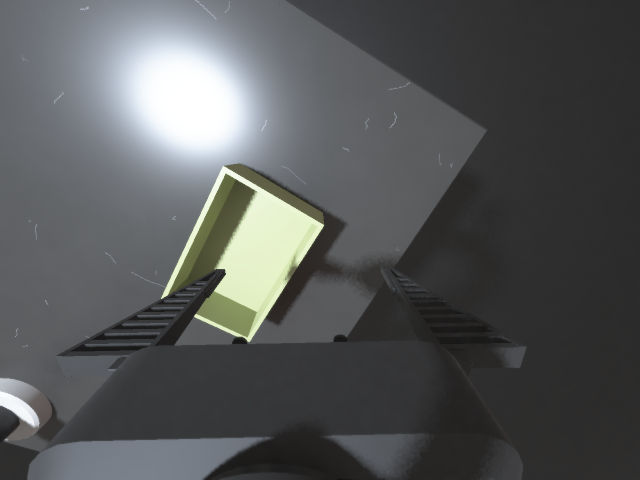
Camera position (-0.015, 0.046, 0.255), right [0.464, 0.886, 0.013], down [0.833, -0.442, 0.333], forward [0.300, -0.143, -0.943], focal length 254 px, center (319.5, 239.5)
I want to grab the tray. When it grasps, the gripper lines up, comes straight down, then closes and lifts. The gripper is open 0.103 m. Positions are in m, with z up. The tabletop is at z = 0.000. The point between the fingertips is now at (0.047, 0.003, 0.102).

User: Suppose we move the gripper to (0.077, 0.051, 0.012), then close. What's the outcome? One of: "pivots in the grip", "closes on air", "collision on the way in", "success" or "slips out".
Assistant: collision on the way in
